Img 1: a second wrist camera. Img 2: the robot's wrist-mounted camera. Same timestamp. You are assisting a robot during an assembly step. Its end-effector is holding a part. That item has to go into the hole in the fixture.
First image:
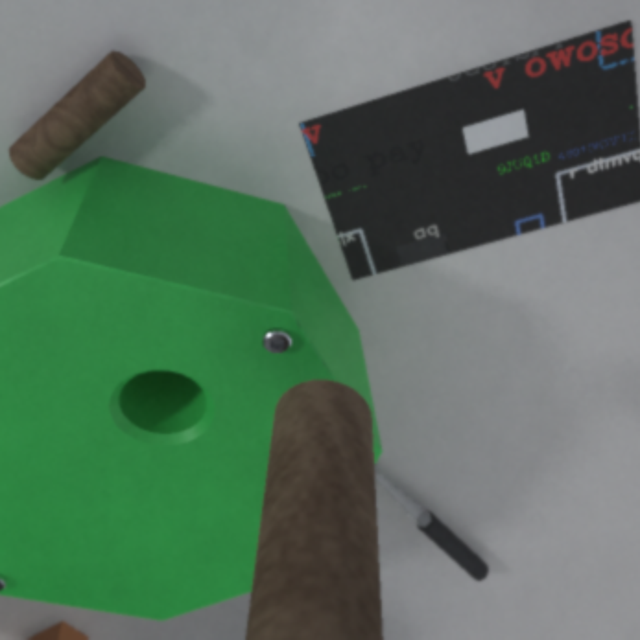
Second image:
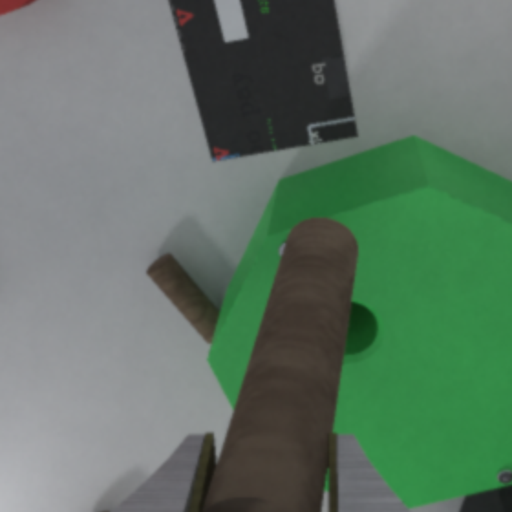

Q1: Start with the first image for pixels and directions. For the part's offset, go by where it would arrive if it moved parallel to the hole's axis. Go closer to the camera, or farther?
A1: Farther.

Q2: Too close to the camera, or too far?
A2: Too close.

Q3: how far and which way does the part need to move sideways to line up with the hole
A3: 37 mm left

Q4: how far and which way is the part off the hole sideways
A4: 37 mm right

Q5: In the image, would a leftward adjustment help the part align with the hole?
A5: Yes

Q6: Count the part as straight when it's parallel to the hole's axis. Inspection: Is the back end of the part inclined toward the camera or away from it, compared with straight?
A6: The back end is inclined 4.5° toward the camera.

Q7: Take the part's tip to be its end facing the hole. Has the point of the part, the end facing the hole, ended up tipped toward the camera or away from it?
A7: Away from it

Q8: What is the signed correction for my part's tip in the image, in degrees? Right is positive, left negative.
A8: -6.6°

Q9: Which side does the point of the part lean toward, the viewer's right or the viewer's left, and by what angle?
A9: The viewer's right, 6.6°

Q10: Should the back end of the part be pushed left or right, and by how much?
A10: Right, 6.6°
